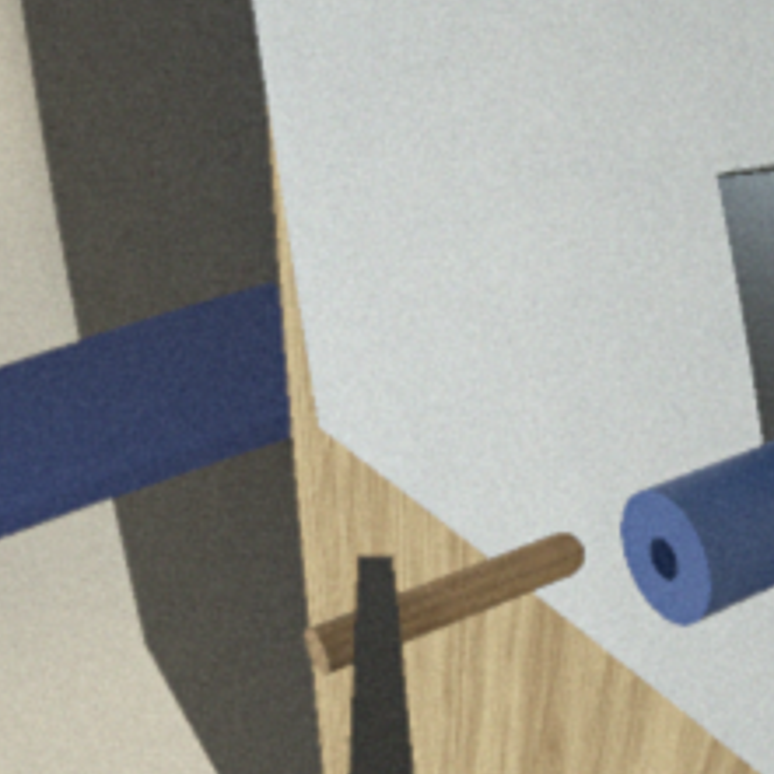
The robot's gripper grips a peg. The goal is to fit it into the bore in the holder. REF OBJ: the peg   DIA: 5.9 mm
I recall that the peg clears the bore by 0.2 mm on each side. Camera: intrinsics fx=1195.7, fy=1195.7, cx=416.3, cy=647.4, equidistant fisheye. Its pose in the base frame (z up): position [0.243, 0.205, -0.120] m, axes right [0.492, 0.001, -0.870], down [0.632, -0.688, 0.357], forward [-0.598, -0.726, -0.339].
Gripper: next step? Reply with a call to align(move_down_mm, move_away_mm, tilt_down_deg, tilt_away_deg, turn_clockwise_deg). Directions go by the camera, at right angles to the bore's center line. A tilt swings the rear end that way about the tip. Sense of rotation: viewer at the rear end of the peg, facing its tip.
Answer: align(5.4, 4.5, 0, 1, 0)
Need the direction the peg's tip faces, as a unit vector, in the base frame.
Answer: [-0.01, -0.02, -1.00]
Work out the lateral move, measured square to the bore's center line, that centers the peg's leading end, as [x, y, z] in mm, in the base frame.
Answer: [1.3, -6.9, 0.0]
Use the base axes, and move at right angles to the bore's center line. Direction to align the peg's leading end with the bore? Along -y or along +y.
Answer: -y
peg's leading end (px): (580, 547)
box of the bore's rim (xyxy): [649, 536, 678, 580]
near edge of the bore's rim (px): (675, 554)
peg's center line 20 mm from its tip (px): (447, 600)
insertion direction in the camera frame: [0.87, -0.36, 0.34]
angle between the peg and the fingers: 61.4 degrees
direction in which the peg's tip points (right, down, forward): [0.86, -0.35, 0.36]
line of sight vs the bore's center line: 57.6 degrees
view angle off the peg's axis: 59.7 degrees
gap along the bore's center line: 13.8 mm
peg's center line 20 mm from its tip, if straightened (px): (445, 601)
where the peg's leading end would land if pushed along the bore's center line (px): (665, 514)
